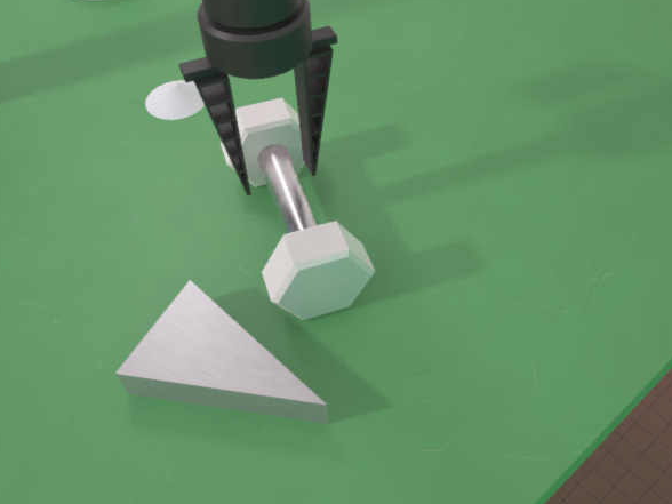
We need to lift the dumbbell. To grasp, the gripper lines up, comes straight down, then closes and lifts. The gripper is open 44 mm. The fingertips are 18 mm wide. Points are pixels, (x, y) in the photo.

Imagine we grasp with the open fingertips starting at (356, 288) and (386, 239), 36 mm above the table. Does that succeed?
No.
